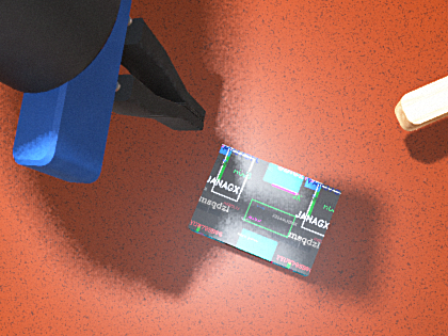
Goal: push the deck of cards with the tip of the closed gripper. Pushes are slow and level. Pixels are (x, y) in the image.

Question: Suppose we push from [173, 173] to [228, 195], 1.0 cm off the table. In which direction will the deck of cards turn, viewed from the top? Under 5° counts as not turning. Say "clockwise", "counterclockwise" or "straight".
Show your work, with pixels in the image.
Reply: In the image, it goes mostly right.
The center of mass is at [264, 211].
The push's line passes through the center of mass.
Pushing right, through the center of mass, slides it with almost no turn.
Answer: straight
